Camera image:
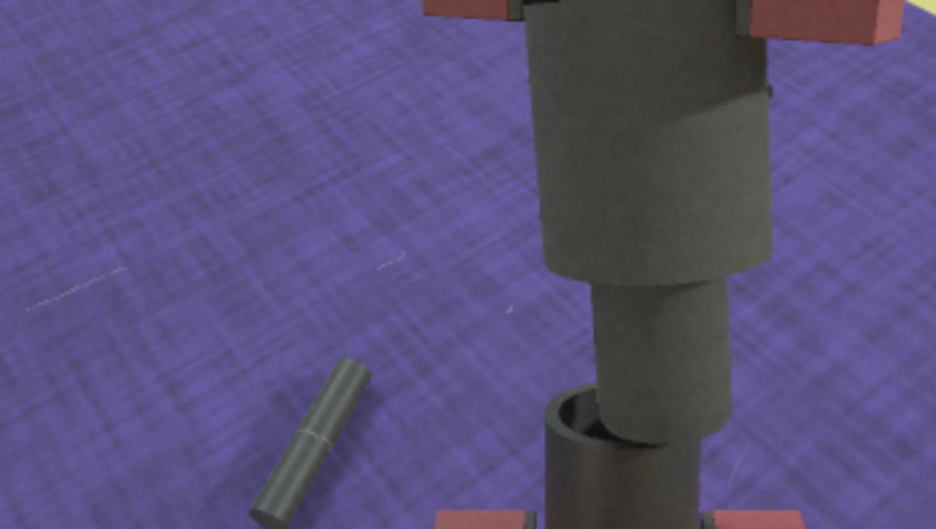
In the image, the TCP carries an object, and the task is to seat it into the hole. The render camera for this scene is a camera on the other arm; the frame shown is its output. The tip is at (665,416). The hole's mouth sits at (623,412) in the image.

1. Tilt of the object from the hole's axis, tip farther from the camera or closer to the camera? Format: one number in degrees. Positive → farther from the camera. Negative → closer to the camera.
-2

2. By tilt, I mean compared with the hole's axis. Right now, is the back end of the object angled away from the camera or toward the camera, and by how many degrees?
Away from the camera, 2 degrees

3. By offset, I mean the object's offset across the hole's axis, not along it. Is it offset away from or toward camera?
Toward

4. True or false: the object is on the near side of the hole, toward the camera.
True

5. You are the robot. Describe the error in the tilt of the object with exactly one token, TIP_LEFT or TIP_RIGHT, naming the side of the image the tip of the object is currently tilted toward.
TIP_RIGHT
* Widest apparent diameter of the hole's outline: 129 px
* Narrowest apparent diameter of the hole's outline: 56 px
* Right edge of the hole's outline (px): (688,414)
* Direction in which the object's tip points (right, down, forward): [0.07, 0.97, 0.22]
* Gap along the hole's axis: 2 mm
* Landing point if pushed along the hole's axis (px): (665,431)
